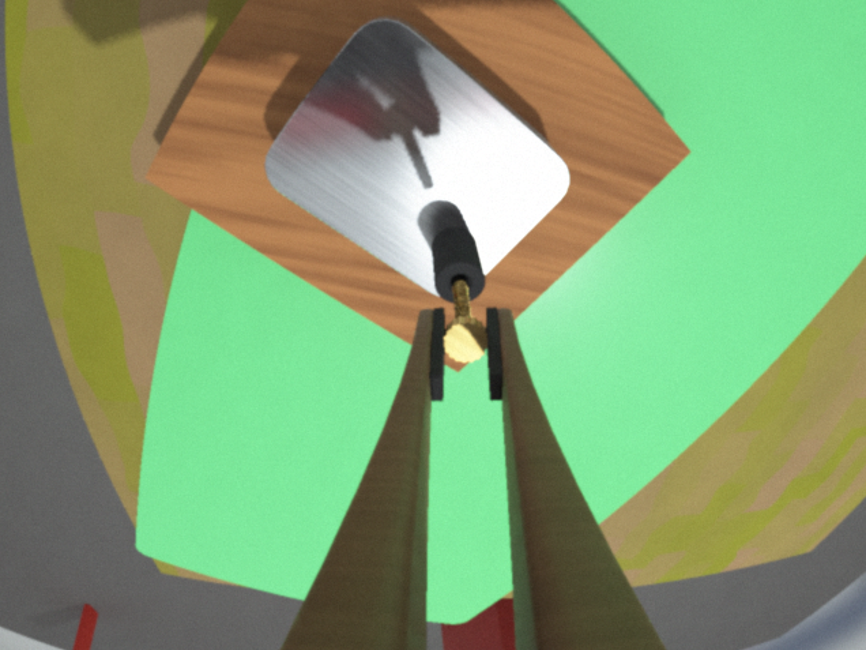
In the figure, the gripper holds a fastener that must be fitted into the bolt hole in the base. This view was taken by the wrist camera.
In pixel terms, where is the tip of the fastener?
(459, 287)
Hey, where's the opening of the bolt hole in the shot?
(460, 283)
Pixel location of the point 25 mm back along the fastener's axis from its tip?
(466, 342)
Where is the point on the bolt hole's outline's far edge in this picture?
(461, 291)
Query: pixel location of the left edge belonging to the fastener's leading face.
(452, 288)
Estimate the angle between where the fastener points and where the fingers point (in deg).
15°
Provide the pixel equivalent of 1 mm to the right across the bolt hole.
4.5
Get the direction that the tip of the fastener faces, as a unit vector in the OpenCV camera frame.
[-0.08, -0.39, 0.92]
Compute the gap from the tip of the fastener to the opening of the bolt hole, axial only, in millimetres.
9.1 mm
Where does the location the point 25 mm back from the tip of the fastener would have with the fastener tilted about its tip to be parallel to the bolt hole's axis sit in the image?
(473, 369)
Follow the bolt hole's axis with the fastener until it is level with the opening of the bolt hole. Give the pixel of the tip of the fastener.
(456, 264)
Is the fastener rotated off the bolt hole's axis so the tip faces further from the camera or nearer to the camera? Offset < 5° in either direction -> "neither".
further
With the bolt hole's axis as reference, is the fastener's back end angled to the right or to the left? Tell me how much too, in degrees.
left, 1°
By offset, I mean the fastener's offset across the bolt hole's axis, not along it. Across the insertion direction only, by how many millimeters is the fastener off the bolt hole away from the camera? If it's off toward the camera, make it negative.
-5.0 mm
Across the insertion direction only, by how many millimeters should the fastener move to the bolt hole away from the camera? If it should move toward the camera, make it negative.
+5.0 mm
